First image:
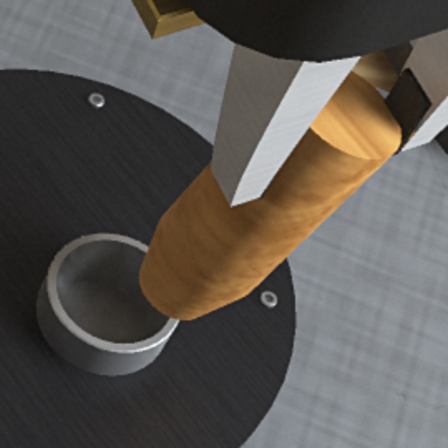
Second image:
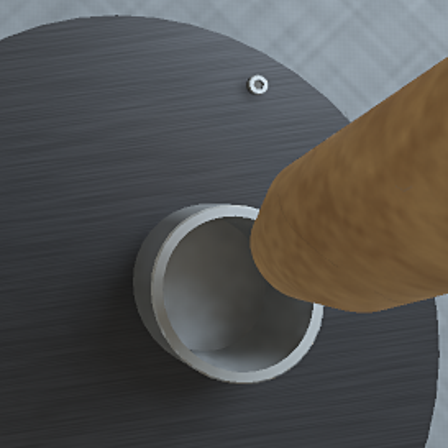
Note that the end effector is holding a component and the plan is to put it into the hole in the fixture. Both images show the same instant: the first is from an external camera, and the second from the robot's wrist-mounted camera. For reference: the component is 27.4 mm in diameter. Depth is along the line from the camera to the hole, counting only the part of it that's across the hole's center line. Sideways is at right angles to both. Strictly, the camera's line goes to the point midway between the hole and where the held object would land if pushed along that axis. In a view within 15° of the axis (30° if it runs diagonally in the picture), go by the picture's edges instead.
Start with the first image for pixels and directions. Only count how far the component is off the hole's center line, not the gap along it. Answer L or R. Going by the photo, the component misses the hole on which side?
R

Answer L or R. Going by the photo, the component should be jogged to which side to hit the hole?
L

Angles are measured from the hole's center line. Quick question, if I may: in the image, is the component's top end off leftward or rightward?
It is off 10° rightward.

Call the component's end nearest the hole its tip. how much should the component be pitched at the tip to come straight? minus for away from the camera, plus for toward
-12°

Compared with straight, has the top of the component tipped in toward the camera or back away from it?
It has tipped 12 degrees back away from the camera.
